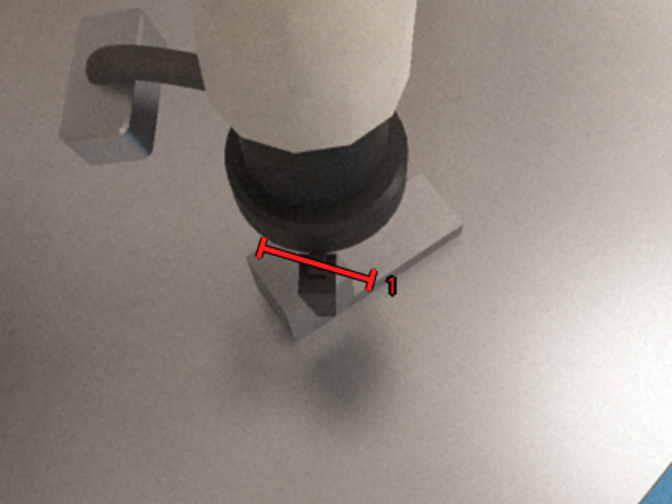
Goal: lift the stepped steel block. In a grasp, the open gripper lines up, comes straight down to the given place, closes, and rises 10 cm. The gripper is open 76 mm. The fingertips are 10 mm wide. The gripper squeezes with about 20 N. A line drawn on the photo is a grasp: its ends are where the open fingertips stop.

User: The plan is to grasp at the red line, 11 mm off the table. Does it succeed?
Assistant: No
